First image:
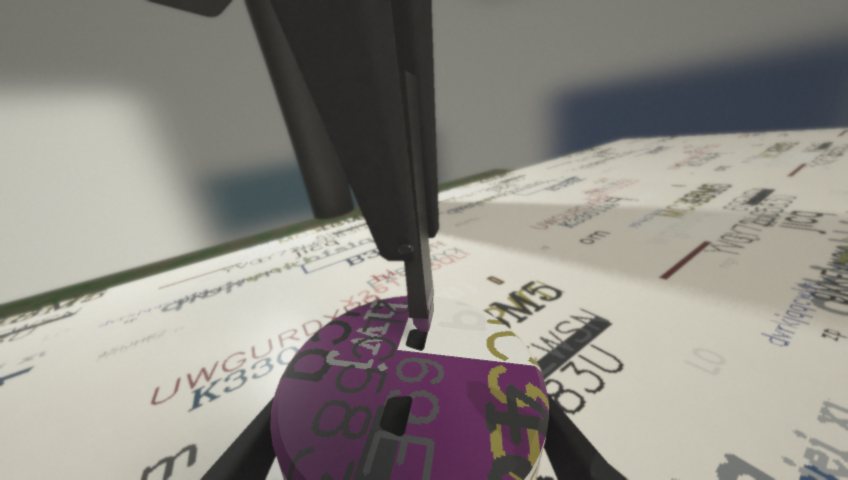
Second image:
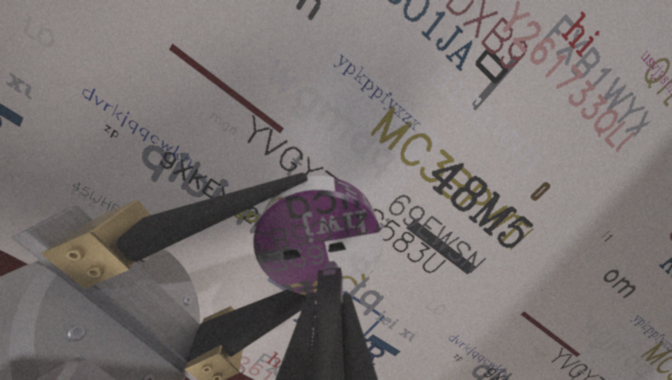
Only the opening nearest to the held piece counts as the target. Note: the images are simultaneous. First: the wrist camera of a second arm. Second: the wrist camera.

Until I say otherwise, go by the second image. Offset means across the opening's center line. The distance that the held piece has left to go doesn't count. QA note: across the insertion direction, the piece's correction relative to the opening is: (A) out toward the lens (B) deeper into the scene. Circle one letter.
A
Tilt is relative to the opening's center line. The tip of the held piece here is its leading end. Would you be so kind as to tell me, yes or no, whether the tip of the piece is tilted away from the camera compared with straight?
Yes
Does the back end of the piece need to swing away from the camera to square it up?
Yes
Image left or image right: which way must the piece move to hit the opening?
Image right
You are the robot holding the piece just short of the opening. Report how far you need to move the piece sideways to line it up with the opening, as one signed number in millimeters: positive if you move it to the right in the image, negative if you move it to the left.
+2.7 mm
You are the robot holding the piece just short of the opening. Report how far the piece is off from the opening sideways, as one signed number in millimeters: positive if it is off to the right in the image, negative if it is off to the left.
-2.7 mm
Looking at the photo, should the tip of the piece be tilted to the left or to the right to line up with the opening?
To the left.
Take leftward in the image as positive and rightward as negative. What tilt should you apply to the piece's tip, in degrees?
1.8°
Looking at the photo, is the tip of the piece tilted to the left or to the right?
To the right.
